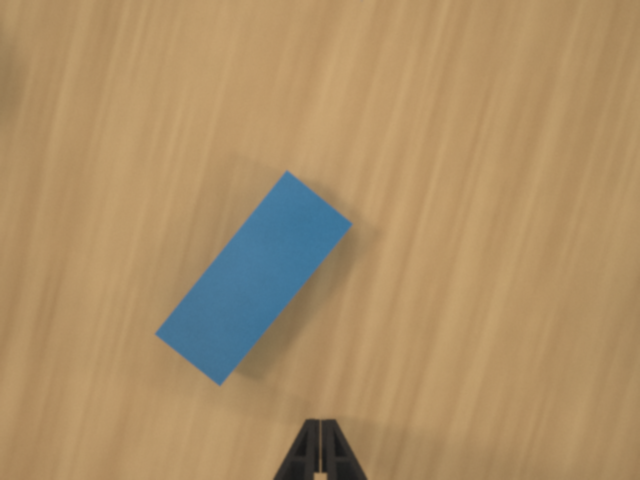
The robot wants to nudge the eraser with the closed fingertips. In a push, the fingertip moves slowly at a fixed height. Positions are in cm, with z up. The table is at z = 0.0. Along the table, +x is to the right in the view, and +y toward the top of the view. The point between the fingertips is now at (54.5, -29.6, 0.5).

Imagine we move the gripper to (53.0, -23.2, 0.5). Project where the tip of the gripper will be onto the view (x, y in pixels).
(271, 221)

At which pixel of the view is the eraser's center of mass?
(256, 276)

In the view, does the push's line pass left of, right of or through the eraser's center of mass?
Right of it

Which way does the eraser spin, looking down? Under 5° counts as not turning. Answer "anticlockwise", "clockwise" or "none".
anticlockwise
